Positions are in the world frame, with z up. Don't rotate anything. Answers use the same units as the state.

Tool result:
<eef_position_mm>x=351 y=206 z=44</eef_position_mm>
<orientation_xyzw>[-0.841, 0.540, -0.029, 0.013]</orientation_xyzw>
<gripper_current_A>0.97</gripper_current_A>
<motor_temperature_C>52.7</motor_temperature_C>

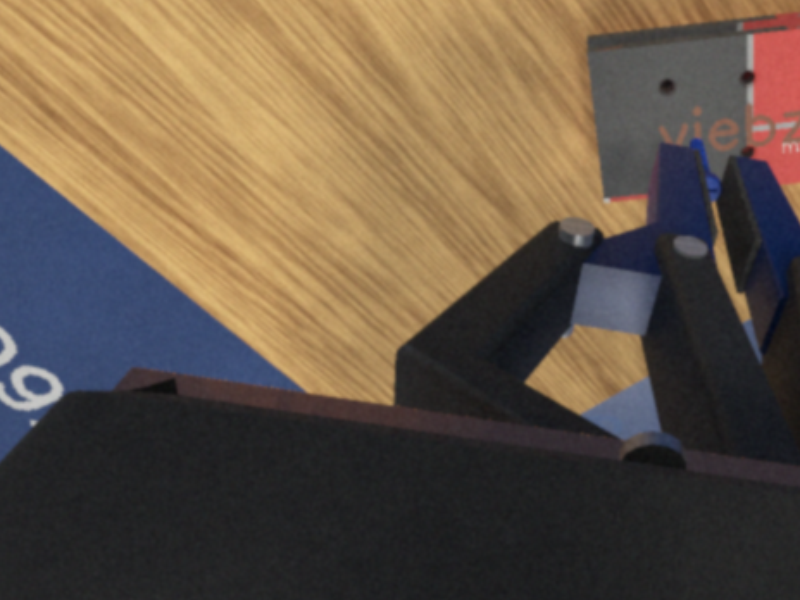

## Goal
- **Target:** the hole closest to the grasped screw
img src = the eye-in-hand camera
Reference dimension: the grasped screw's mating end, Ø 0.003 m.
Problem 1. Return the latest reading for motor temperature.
52.7 C
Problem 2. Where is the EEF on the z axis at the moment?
44 mm
